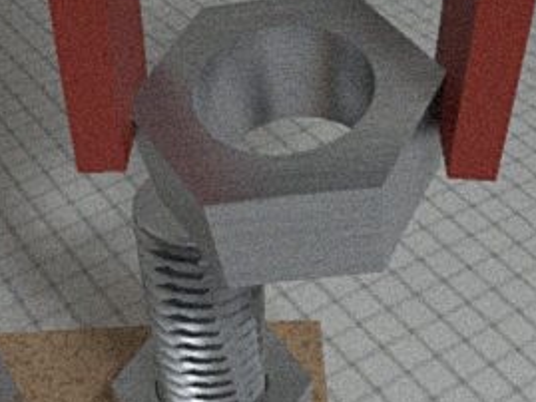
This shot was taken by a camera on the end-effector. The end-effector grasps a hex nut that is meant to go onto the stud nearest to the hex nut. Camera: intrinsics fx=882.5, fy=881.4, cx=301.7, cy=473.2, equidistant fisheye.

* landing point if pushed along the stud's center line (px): (295, 242)
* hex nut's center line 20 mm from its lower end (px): (283, 87)
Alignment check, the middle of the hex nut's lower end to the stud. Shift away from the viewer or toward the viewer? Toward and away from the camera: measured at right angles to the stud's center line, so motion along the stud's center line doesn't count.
away
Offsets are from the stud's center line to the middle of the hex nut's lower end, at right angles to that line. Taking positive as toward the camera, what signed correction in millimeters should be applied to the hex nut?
-13 mm
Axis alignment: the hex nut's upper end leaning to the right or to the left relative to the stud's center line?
left
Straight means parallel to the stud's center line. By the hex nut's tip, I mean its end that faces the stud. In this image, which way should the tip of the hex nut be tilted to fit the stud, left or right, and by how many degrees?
Left, 8 degrees
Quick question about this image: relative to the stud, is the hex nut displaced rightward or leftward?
It's displaced rightward.
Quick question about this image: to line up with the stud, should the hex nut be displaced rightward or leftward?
It should be displaced leftward.
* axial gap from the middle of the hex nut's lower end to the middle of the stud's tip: 14 mm
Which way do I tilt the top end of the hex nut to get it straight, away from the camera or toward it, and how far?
Away from the camera, 14 degrees
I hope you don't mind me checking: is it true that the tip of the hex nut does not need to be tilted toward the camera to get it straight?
No
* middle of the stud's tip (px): (197, 196)
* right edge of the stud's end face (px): (259, 195)
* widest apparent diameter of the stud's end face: 124 px
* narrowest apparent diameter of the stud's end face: 77 px
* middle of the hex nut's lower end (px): (297, 176)
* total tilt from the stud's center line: 16°
